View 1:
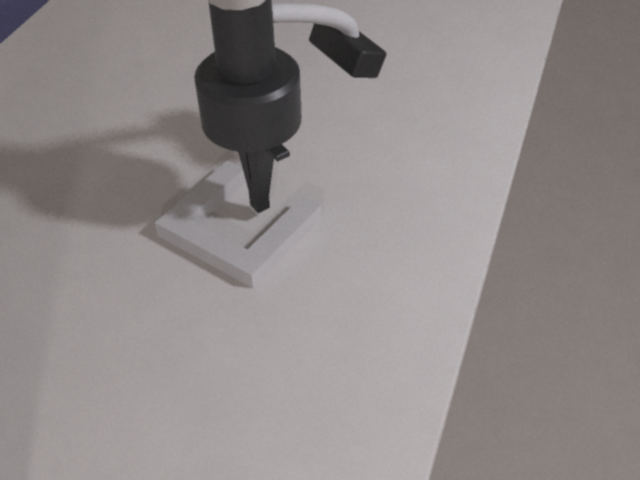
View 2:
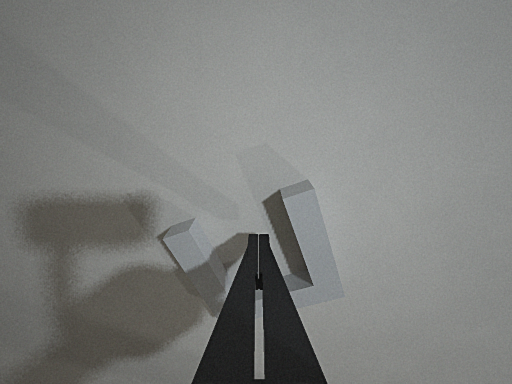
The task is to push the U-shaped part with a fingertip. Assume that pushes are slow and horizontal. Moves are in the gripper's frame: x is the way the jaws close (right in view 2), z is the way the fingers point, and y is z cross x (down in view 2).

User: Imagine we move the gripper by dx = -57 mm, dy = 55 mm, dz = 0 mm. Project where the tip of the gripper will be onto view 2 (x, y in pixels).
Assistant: (190, 295)

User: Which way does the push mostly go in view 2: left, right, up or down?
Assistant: left

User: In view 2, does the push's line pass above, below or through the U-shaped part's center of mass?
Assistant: Above it

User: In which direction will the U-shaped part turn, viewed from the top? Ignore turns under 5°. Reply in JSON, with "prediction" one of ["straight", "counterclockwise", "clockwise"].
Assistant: {"prediction": "counterclockwise"}

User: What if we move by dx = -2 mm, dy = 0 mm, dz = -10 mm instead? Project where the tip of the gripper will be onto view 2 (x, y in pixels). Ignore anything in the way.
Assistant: (255, 250)

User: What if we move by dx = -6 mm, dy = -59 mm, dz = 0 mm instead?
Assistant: (247, 160)
